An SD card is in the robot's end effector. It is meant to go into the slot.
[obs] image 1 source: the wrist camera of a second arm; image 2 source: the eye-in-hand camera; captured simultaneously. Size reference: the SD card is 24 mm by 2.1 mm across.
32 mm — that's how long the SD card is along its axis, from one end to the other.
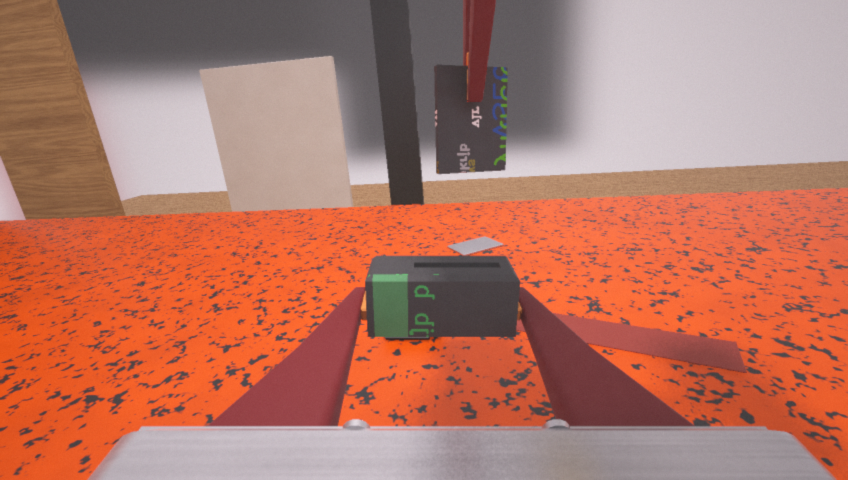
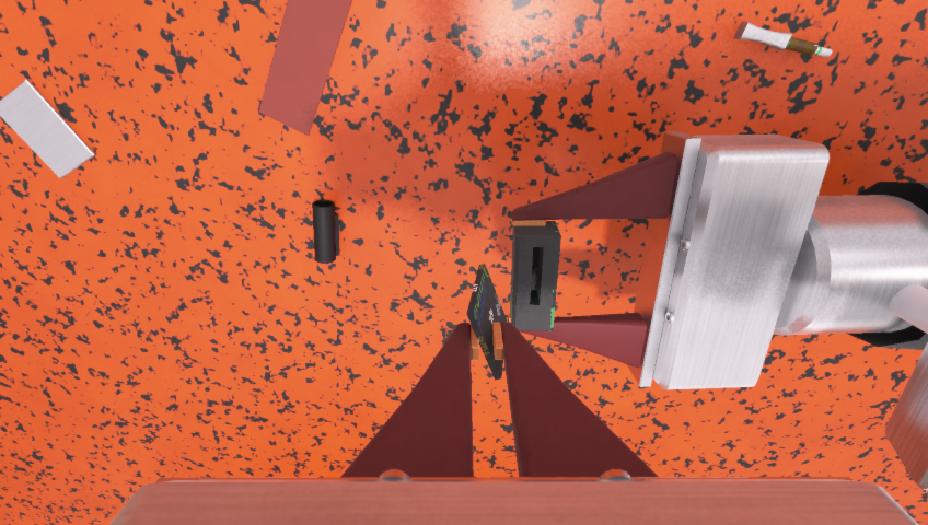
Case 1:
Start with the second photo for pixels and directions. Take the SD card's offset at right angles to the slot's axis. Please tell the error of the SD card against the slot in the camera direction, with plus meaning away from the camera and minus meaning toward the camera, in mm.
-8.1 mm

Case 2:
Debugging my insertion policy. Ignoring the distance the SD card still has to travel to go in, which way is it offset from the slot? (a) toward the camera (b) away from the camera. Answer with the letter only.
a

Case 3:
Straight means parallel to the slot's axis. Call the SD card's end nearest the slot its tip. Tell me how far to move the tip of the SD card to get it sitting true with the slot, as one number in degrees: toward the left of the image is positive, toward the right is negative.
5°

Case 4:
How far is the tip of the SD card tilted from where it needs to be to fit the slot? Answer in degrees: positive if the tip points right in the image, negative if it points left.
+5°

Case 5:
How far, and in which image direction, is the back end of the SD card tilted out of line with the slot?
5° to the left

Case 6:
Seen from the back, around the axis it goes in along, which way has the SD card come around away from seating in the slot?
Counterclockwise

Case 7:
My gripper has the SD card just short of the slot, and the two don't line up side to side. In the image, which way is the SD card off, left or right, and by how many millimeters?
Left, 16.6 mm

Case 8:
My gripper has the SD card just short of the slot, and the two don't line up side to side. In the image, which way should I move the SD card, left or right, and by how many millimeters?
Right, 16.6 mm

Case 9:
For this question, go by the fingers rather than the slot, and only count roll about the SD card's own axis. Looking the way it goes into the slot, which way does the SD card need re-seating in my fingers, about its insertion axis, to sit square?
Clockwise
